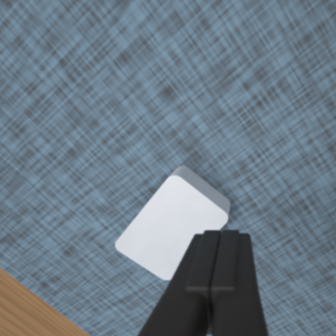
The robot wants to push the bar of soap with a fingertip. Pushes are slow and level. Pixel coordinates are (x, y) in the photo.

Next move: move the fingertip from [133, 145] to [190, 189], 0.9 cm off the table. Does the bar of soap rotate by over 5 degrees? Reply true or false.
true
